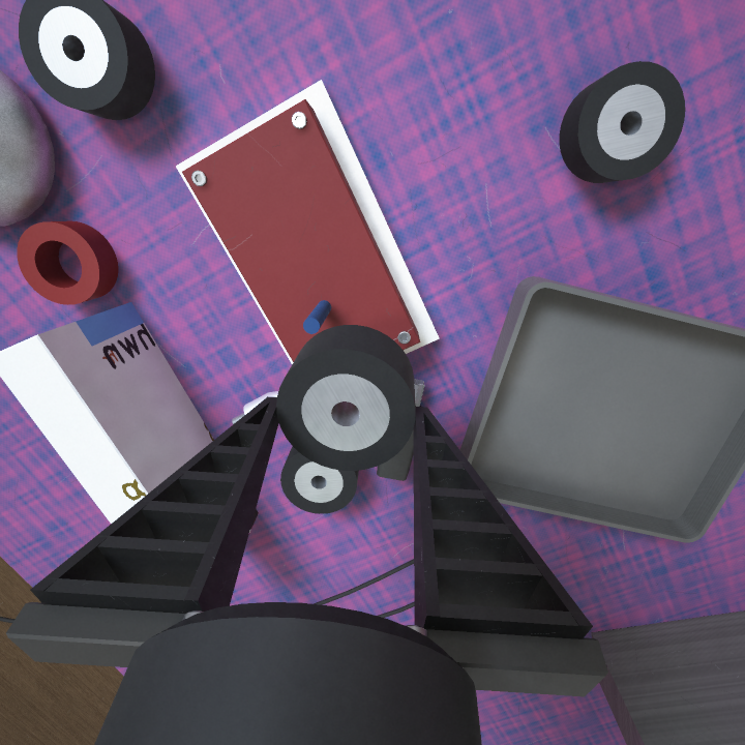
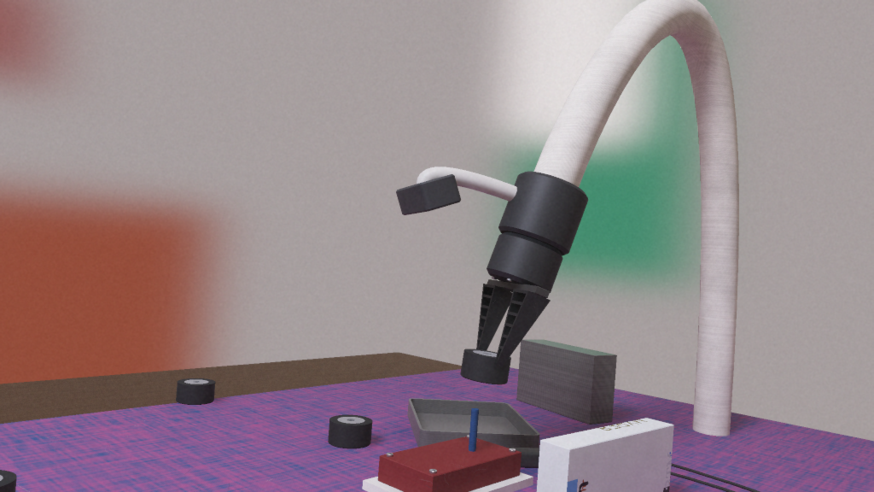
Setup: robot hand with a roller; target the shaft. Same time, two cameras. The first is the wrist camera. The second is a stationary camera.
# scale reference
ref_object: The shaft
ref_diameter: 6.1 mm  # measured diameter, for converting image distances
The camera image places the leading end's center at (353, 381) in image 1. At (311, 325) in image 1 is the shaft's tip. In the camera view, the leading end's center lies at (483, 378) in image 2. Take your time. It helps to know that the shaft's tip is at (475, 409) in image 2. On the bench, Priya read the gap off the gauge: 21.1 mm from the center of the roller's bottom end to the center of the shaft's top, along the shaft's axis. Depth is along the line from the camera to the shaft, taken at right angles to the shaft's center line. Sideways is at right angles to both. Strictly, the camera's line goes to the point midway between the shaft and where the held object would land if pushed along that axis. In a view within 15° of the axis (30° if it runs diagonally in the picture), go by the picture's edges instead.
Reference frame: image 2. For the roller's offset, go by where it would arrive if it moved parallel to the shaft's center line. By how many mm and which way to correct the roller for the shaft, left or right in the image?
5 mm left
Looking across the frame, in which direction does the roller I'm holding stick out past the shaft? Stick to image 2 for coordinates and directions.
To the right.
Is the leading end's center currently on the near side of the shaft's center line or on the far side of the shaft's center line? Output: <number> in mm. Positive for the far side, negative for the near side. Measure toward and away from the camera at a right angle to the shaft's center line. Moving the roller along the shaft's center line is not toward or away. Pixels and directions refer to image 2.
21
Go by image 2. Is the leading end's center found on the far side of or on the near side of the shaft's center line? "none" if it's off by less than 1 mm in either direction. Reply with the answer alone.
Far side
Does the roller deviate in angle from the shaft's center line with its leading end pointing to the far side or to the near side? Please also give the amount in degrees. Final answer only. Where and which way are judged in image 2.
0.4° to the near side
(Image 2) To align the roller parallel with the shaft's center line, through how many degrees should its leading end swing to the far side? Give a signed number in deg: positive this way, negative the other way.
0.4
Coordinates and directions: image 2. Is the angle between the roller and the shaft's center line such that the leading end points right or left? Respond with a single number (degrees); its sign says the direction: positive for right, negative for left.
-4.9
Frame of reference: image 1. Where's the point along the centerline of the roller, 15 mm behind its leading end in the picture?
(348, 403)
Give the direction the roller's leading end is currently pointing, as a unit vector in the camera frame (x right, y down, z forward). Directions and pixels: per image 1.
[0.05, -0.43, 0.90]
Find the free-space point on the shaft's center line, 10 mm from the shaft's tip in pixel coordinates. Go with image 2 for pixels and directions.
(476, 396)
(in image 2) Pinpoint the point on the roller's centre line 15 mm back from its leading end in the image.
(486, 361)
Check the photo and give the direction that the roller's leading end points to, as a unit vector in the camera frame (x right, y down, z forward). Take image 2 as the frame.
[-0.16, 0.99, -0.01]
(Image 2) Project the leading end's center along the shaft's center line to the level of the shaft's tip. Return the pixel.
(481, 404)
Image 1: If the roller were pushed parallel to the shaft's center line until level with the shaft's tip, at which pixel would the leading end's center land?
(358, 361)
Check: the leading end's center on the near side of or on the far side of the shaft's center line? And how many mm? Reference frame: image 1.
6 mm to the far side
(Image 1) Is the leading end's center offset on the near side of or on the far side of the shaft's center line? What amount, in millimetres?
6 mm to the far side
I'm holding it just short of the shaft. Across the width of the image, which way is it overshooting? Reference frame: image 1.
To the right.
